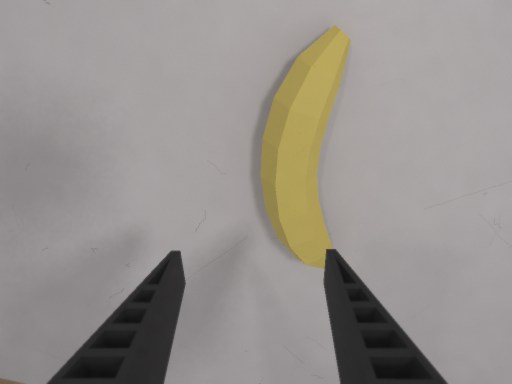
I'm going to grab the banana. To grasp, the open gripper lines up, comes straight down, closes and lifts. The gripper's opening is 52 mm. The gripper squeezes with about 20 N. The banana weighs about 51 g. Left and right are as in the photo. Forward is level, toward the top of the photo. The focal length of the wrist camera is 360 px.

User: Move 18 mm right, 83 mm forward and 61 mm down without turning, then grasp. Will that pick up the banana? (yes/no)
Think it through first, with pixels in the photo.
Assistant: Open fingertips: (236, 9) and (365, 5)
Their height above the table: 12 mm
Way in: clear.
Between the pads: nothing. They close 6 mm to the side of it.
Answer: no
